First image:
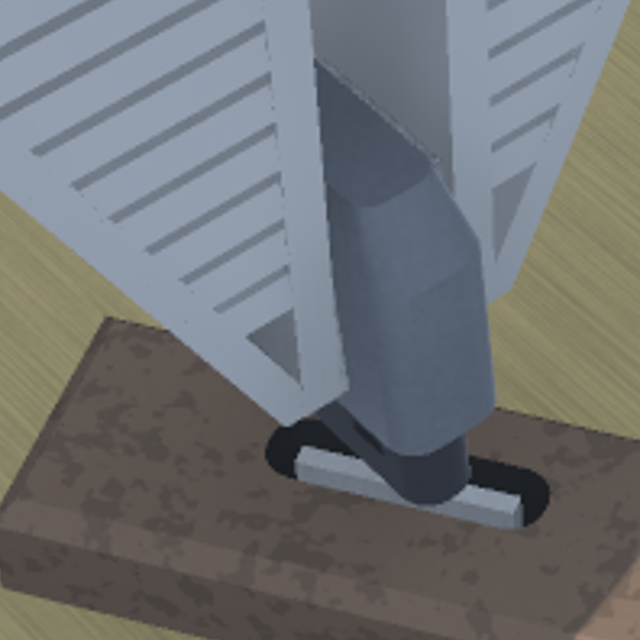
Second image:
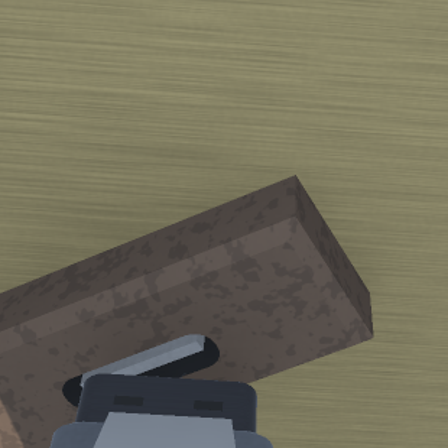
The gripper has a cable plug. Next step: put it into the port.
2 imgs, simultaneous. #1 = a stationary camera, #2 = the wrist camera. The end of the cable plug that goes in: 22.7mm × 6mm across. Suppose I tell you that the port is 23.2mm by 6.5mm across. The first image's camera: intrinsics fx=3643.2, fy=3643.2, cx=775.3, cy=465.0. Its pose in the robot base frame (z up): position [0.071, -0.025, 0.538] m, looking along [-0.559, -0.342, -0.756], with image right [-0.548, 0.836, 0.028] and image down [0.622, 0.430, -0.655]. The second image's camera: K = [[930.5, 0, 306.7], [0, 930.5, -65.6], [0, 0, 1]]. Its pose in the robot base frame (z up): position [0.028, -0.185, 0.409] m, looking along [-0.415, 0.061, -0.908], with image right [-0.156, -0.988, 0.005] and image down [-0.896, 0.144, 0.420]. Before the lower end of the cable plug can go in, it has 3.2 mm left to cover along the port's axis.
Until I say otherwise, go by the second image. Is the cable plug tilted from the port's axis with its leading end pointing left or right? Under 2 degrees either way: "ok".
ok

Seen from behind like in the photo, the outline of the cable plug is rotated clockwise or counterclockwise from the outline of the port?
clockwise

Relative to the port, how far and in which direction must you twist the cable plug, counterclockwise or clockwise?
Twist it 33° counterclockwise.

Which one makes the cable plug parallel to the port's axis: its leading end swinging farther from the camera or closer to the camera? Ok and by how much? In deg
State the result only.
2 degrees closer
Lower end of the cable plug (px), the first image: (365, 416)
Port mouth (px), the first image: (407, 472)
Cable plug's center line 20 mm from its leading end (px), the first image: (339, 239)
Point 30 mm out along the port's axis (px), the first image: (387, 202)
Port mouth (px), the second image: (140, 372)
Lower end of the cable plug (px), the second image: (170, 392)
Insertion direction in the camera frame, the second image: [-0.01, -0.42, 0.91]
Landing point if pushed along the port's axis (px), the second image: (173, 372)
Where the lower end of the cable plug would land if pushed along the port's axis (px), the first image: (367, 443)
